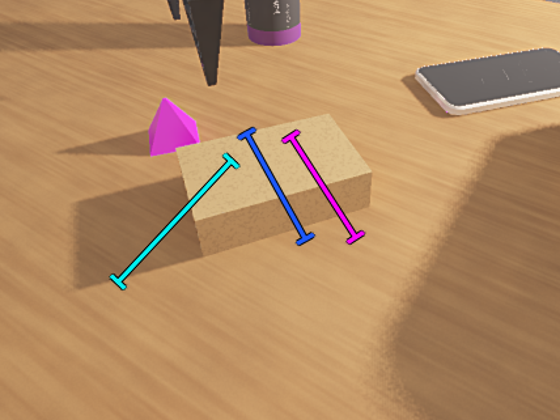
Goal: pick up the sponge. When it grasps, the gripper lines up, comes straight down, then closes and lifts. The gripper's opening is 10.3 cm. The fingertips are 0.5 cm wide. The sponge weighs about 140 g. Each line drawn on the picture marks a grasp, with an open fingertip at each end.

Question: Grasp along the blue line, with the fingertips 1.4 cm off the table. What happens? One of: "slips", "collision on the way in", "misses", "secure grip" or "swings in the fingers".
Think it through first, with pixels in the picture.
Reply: Open fingertips: (246, 133) and (305, 238)
Way in: clear.
The fingers overlap it by 1.4 cm from their tips.
Width at the pads: 6.4 cm
Once gripped, the pads press on it head-on.
Weight: about 140 g
Center of mass: (272, 177), 0.1 cm horizontally from the middle of where it's gripped
The pads can hold that.
Answer: secure grip
